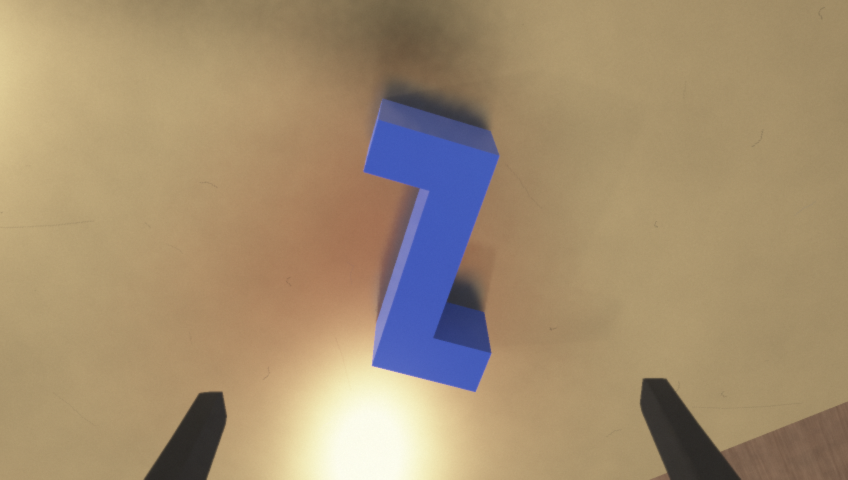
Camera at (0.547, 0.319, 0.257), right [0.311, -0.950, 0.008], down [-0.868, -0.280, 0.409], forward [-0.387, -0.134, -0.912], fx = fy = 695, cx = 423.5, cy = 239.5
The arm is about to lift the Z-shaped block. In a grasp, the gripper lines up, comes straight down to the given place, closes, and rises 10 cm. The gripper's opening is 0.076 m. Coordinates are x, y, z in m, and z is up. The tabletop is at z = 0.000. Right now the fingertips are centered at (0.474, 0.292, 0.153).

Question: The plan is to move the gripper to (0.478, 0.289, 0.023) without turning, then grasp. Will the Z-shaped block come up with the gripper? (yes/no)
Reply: yes

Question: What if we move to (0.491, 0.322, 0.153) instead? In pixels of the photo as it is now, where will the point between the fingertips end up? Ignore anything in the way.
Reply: (292, 274)

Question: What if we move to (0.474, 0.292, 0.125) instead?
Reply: (429, 318)
